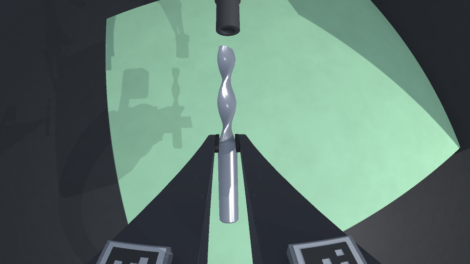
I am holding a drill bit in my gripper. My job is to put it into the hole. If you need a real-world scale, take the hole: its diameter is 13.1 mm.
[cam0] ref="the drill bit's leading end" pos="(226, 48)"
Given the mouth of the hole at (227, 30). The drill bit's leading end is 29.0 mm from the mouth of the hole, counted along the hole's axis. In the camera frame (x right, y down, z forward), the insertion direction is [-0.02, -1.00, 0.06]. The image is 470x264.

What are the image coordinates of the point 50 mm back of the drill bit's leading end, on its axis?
(227, 117)

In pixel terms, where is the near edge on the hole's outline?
(227, 27)

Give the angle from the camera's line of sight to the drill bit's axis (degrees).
65°

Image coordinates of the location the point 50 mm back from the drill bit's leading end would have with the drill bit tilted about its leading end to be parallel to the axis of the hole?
(227, 117)

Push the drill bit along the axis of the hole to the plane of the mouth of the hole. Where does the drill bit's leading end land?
(226, 14)

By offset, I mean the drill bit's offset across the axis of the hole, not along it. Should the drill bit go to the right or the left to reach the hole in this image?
The right

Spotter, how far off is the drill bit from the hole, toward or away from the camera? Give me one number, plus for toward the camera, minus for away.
+26 mm

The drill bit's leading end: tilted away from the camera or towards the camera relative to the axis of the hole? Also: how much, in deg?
Away, 1°
